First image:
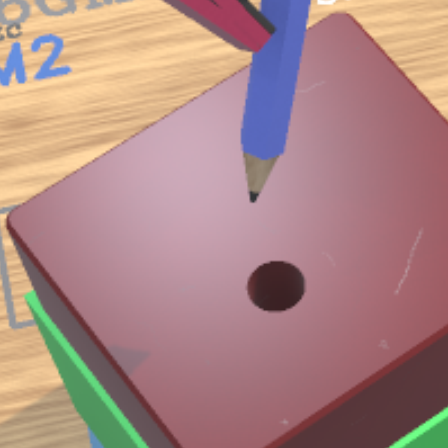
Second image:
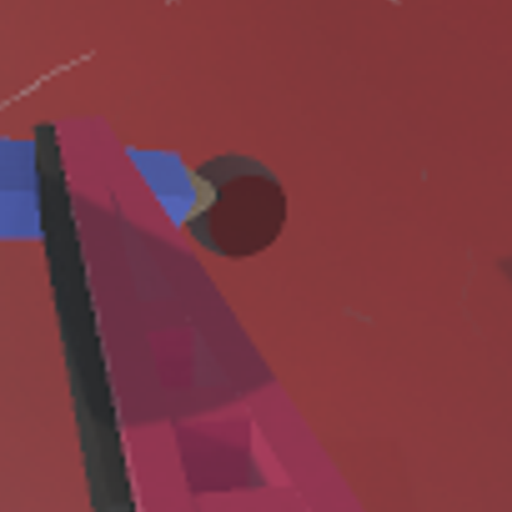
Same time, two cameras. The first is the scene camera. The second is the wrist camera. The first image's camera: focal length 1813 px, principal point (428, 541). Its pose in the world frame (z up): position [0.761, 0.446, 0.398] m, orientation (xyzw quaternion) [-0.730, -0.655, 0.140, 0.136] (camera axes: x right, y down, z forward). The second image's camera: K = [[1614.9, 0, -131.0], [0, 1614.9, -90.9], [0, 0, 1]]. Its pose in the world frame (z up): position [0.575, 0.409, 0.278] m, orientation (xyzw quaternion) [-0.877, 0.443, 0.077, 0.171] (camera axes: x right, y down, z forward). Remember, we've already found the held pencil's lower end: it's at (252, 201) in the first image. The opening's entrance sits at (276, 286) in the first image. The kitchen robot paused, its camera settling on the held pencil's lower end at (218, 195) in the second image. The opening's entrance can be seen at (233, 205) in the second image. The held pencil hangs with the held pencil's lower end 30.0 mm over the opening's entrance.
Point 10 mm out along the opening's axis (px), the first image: (270, 259)
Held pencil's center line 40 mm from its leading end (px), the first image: (282, 18)
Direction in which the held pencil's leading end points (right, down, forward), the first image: [-0.20, 0.61, 0.77]
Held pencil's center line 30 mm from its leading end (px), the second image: (57, 189)
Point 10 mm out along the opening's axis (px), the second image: (226, 199)
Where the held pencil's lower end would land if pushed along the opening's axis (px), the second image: (241, 212)
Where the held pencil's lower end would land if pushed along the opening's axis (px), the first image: (270, 286)

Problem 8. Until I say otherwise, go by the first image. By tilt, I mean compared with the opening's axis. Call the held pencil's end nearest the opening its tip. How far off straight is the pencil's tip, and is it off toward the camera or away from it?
13°, toward the camera

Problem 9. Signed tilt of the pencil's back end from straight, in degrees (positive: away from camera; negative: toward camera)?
+13°

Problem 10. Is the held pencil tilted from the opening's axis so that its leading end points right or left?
Left

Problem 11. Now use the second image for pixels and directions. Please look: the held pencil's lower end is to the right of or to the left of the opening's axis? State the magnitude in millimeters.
Right, 0.8 mm

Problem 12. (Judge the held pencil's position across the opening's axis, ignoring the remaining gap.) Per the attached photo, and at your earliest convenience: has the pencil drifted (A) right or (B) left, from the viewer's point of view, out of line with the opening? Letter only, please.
A
